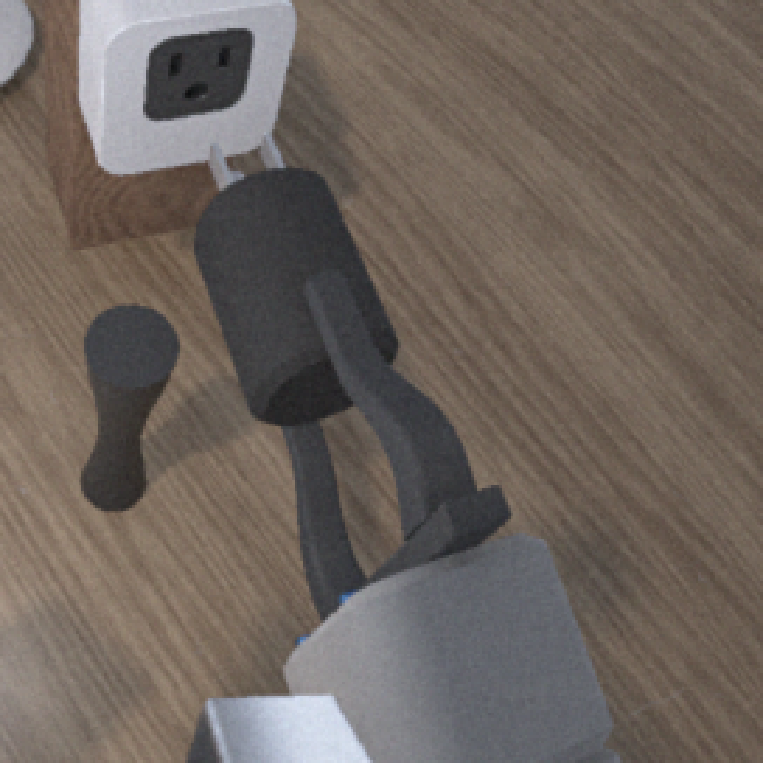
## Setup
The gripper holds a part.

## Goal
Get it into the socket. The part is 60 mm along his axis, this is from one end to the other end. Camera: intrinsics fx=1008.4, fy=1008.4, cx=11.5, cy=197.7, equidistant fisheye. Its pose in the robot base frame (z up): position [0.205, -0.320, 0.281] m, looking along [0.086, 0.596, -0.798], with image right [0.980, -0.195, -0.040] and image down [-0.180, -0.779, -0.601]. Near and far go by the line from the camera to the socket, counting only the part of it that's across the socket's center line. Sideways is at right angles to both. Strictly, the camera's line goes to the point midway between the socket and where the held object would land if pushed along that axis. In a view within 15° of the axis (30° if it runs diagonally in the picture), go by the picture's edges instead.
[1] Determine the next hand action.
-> It's lined up and straight, so push it straight in.
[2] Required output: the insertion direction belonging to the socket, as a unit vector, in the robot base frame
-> [0.00, 1.00, 0.00]
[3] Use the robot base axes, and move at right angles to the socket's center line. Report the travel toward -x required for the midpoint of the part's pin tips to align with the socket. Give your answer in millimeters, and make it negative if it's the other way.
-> 0.0
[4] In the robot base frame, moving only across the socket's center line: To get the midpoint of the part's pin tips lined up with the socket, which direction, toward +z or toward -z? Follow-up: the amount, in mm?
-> 0.0 mm
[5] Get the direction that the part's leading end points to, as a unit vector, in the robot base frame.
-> [0.00, 1.00, 0.00]
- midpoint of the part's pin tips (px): (235, 160)
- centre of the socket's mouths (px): (198, 76)
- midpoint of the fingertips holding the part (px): (299, 328)
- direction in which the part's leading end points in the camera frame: [-0.20, -0.78, 0.60]
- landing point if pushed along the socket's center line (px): (198, 76)
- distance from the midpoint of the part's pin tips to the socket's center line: 0.0 mm
